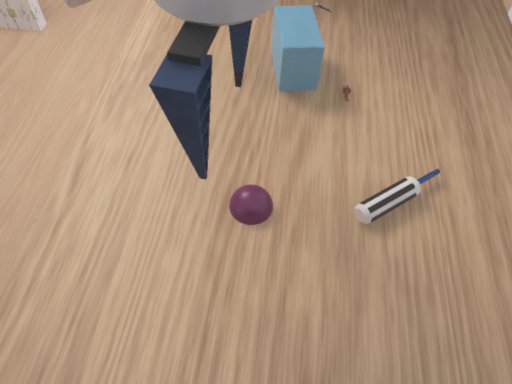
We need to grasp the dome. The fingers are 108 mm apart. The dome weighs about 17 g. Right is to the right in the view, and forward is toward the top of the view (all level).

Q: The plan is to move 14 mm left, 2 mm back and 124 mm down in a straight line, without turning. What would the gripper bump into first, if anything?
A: The table
